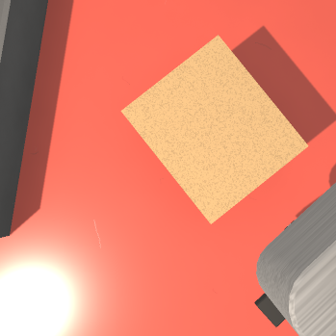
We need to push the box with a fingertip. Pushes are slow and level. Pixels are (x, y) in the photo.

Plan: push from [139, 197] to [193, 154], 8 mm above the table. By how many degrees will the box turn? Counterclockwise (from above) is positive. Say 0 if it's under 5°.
0
